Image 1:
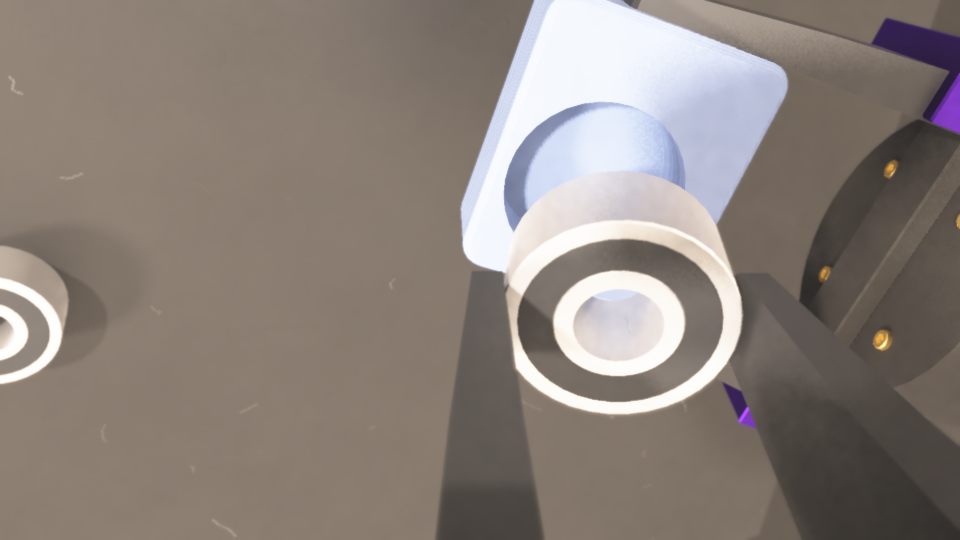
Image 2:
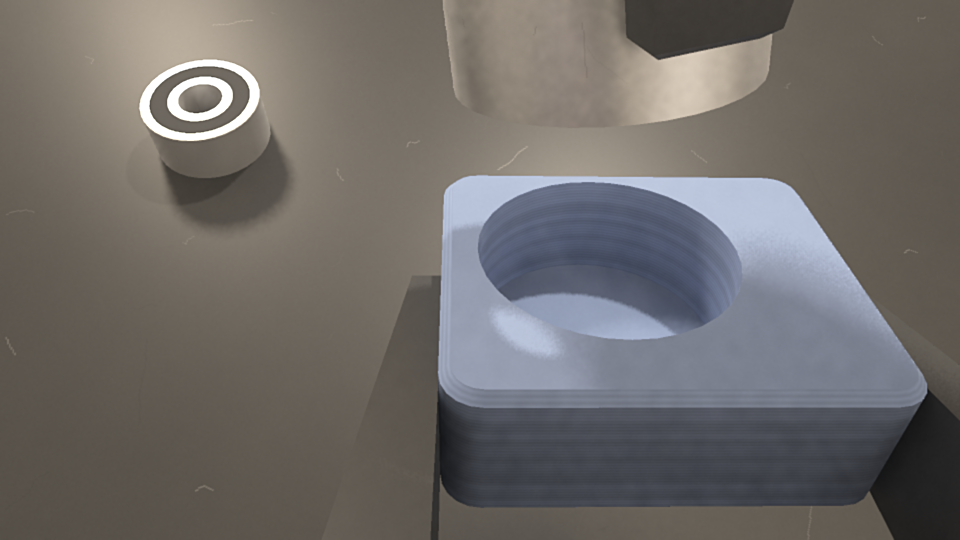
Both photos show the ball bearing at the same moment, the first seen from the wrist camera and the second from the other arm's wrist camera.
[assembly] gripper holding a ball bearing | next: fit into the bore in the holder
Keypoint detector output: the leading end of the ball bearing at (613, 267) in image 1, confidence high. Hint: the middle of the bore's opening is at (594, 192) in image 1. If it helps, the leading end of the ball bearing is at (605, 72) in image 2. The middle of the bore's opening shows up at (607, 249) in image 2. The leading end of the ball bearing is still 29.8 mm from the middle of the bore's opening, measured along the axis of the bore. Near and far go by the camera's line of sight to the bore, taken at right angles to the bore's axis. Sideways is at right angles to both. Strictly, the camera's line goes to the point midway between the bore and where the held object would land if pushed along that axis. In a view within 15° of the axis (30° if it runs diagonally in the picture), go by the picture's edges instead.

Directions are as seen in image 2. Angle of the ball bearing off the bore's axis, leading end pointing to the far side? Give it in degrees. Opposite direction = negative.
-5
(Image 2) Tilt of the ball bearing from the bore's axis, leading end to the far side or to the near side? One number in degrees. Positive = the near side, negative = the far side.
+5
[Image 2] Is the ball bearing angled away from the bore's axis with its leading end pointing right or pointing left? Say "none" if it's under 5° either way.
right
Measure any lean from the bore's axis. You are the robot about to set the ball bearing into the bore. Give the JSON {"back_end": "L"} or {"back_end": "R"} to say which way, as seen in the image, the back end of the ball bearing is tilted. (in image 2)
{"back_end": "L"}
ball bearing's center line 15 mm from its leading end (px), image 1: (617, 312)
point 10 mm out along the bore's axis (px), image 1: (603, 209)
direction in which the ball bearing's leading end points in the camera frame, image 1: [0.11, -0.53, 0.84]
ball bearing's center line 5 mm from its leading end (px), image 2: (604, 34)
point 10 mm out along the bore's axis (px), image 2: (616, 196)
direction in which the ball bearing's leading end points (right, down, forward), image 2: [0.11, 0.85, 0.52]
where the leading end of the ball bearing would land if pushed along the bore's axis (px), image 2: (581, 248)
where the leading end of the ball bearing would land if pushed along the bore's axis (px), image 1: (586, 208)
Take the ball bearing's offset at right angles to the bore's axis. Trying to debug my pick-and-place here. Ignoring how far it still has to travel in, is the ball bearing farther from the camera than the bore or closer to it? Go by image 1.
Farther
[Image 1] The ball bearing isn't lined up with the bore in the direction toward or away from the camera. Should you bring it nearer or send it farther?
Nearer
